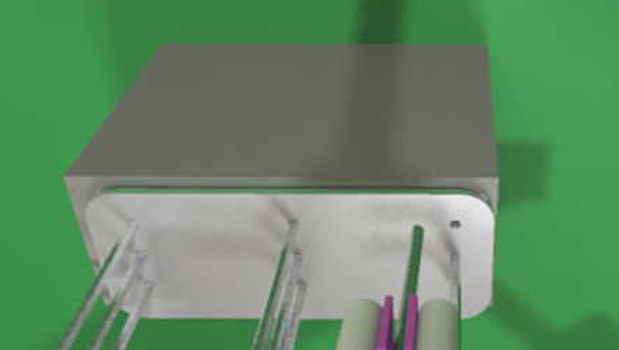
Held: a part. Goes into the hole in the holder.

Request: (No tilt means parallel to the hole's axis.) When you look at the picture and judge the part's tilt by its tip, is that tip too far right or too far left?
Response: The tip is too far right.
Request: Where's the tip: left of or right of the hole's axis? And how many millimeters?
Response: left, 9.7 mm
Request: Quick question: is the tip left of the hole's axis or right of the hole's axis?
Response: left
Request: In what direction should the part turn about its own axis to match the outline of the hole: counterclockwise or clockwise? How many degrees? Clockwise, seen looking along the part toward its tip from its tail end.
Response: Hard to tell from this view: probably between 27 degrees clockwise and 12 degrees counterclockwise. A closer look or another angle would help.
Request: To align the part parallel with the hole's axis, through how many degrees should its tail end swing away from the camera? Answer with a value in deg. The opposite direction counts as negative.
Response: 0
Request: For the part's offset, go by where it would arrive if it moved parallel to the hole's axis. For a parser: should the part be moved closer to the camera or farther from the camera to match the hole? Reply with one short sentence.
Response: It should be moved farther from the camera.
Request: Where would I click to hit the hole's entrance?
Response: (455, 224)
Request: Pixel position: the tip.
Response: (417, 228)
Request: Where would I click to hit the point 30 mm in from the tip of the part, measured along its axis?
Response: (404, 334)
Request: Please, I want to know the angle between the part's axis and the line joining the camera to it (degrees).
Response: 43 degrees
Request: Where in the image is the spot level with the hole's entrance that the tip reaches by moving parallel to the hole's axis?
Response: (422, 159)
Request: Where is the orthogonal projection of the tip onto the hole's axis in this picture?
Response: (455, 298)
